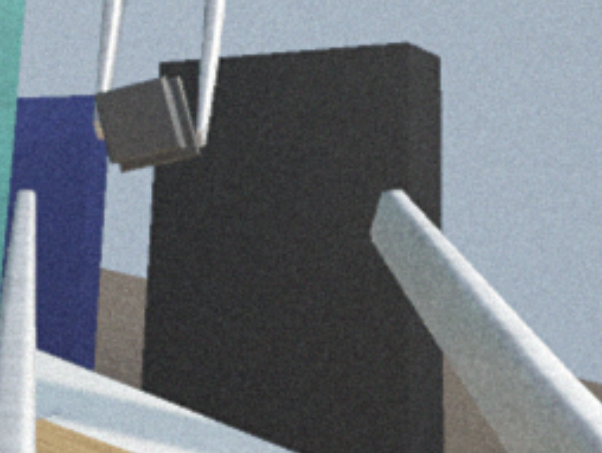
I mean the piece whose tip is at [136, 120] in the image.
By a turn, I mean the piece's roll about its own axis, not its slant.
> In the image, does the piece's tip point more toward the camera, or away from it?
Toward

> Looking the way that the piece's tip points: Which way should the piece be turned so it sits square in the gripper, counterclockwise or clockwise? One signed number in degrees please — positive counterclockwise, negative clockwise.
17.3
